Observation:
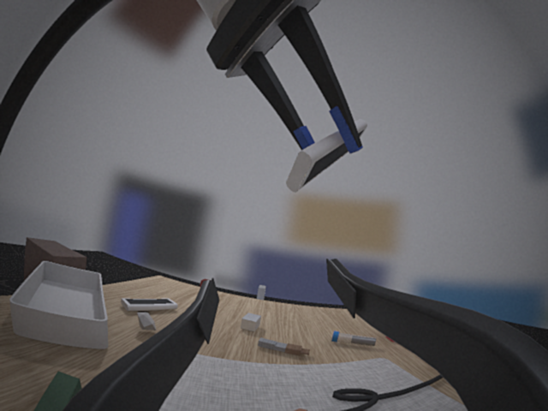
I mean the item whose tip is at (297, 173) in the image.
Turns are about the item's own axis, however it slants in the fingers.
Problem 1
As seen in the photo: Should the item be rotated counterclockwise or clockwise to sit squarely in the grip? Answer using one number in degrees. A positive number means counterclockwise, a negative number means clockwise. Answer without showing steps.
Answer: -31
